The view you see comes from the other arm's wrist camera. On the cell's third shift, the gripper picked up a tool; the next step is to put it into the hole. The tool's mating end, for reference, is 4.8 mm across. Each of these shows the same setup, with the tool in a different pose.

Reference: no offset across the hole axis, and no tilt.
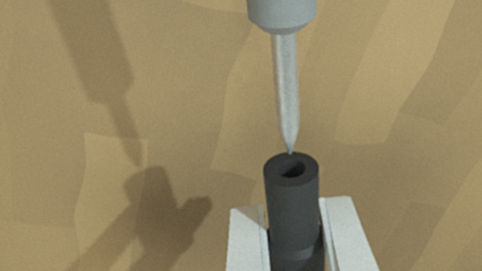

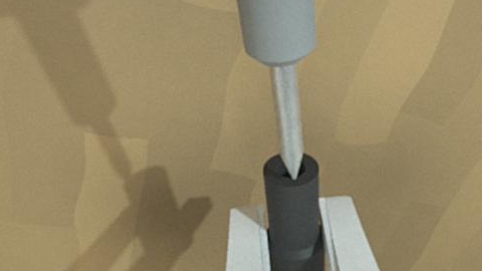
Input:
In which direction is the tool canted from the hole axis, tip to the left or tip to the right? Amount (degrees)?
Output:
right, 2.3°

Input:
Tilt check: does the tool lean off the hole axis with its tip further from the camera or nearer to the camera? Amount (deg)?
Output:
further, 2.2°

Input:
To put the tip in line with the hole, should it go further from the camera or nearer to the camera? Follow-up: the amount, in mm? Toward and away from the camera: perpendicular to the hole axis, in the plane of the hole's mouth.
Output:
further, 6.0 mm
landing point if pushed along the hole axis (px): [294, 185]
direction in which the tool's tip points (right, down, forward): [0.08, 0.69, 0.72]

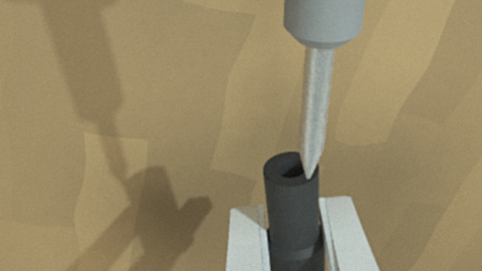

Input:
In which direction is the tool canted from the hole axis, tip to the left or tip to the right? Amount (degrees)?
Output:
left, 5.2°

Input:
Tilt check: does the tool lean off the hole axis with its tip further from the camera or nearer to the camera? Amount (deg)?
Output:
nearer, 0.4°

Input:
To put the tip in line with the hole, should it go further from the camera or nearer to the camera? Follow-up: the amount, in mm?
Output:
further, 11.3 mm
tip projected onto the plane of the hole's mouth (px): [308, 202]
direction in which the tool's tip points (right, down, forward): [-0.04, 0.73, 0.69]

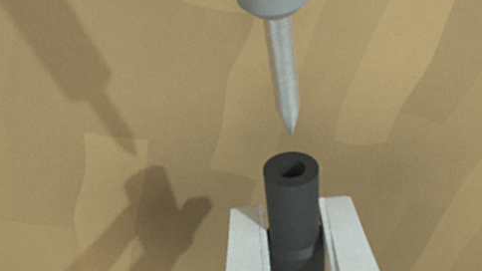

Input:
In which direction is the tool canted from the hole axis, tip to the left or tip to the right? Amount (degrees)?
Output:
right, 3.1°

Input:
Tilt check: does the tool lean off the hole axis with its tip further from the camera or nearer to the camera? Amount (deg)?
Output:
further, 8.8°

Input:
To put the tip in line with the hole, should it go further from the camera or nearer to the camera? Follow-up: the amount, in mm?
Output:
further, 0.5 mm
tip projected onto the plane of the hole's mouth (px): [293, 169]
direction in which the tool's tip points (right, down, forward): [0.09, 0.60, 0.79]

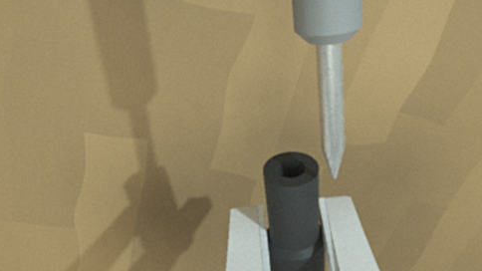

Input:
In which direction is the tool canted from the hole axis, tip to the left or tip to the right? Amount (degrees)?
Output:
right, 2.7°

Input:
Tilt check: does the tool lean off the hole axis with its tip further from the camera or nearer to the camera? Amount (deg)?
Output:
nearer, 10.9°

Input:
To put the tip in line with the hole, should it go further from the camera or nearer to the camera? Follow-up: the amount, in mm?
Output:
further, 6.5 mm
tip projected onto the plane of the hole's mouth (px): [334, 186]
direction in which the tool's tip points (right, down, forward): [0.09, 0.84, 0.54]

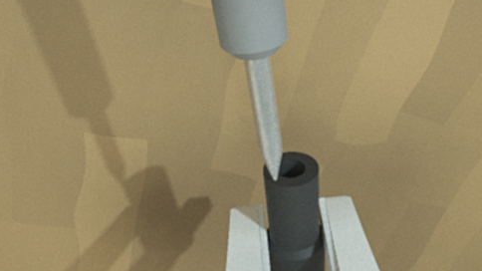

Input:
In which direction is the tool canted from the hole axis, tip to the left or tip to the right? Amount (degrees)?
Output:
right, 3.2°

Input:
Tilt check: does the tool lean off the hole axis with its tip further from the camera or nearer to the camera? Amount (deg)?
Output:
nearer, 3.9°

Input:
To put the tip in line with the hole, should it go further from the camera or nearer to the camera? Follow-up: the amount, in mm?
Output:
further, 4.8 mm
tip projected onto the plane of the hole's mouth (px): [275, 183]
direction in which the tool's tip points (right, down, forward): [0.11, 0.76, 0.64]

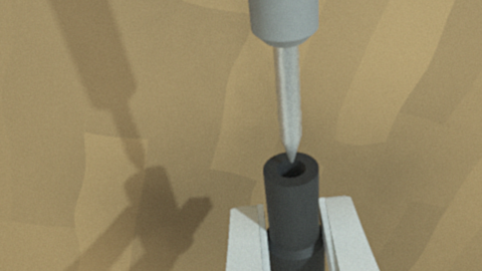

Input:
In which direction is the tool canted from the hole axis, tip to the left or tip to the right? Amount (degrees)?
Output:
0.0°

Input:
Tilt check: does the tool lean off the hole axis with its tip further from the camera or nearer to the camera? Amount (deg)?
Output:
0.0°

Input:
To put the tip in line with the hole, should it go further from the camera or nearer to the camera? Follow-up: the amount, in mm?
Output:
0.0 mm
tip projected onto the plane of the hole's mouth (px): [292, 168]
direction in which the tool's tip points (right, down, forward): [0.05, 0.72, 0.69]

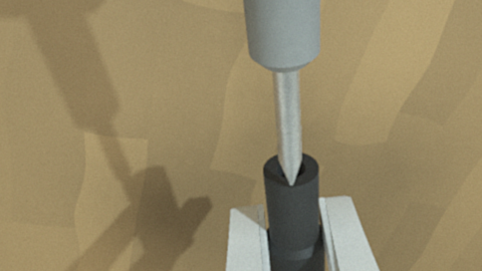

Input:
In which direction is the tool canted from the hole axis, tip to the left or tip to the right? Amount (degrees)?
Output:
left, 0.1°

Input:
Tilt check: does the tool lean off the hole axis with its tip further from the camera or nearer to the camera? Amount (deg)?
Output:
further, 1.1°

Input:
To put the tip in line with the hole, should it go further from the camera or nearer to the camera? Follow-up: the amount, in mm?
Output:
further, 6.6 mm
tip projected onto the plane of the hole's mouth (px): [291, 188]
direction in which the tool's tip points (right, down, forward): [0.04, 0.71, 0.71]
